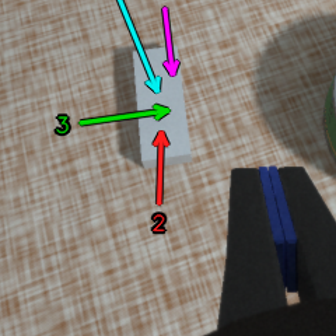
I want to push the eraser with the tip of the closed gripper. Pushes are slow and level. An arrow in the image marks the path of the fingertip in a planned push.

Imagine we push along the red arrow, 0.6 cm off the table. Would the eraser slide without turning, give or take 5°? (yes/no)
yes
